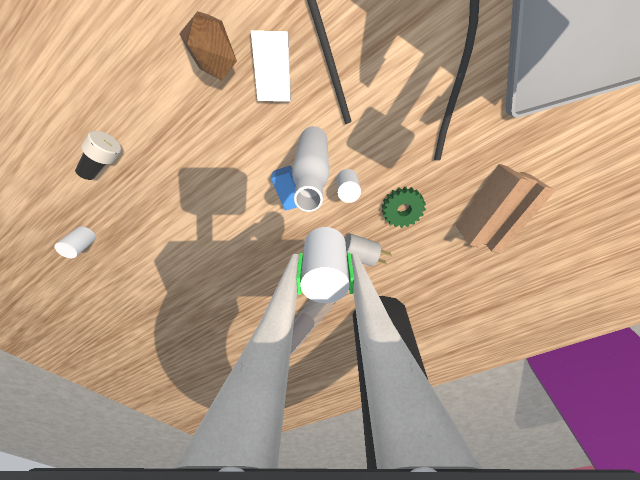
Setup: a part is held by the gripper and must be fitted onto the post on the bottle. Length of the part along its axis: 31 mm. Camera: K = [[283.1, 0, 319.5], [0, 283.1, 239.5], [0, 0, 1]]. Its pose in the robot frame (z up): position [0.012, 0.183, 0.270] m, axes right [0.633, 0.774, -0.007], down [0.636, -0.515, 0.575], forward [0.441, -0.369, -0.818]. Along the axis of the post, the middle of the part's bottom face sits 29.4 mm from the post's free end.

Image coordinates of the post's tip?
(308, 199)
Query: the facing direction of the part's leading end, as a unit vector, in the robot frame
[0.00, 0.01, -1.00]
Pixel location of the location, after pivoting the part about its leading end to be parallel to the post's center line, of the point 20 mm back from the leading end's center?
(325, 268)
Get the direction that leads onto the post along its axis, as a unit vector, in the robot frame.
[0.00, 0.00, -1.00]
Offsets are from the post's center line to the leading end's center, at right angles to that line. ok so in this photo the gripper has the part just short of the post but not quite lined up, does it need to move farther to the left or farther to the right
farther to the left
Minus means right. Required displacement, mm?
10 mm
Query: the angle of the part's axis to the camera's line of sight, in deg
36°
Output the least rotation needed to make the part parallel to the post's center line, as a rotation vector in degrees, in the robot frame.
[0, 0, 0]
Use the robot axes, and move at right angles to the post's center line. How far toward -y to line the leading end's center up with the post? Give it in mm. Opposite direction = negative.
1
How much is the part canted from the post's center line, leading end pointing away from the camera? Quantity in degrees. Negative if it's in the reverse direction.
0
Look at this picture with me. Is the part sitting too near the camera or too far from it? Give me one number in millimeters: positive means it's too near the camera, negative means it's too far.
-10 mm
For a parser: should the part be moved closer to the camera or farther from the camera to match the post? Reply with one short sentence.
It should be moved closer to the camera.
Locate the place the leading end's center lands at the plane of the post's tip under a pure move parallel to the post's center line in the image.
(324, 215)
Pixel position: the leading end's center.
(325, 243)
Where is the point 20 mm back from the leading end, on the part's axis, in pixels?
(325, 268)
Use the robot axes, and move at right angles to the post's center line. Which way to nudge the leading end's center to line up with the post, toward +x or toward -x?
-x
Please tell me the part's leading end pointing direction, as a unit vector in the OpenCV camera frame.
[0.01, -0.58, 0.82]
